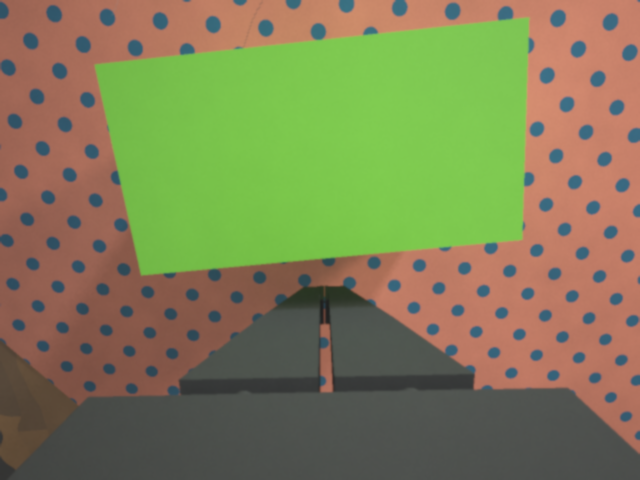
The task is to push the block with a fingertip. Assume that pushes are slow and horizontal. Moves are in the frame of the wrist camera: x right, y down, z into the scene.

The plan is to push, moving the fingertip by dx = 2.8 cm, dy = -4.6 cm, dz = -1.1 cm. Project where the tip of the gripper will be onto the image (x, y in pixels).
[393, 186]

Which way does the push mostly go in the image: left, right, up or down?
up

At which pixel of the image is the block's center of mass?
[320, 157]

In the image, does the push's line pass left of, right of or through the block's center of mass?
Right of it

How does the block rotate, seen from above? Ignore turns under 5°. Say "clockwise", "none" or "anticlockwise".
anticlockwise
